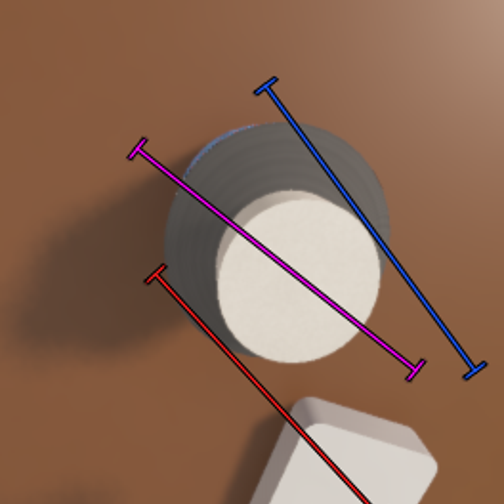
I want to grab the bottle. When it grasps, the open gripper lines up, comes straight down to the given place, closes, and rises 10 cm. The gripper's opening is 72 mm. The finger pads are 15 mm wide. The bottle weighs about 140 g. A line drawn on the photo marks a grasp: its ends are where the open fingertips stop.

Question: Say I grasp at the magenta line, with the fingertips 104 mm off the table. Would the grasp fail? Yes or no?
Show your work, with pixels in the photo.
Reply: Open fingertips: (137, 148) and (415, 370)
Way in: clear.
The fingers overlap it by 16 mm from their tips.
Width at the pads: 27 mm
Once gripped, the pads press on it head-on.
Weight: about 140 g
Center of mass: (262, 230), 1 mm horizontally from the middle of where it's gripped
The pads can hold that.
Answer: No
